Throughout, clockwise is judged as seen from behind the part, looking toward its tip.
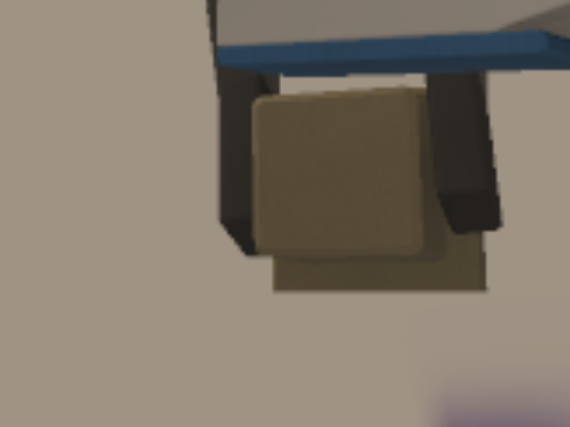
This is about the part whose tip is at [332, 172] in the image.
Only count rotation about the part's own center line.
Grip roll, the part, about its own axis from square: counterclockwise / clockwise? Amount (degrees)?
counterclockwise, 5°
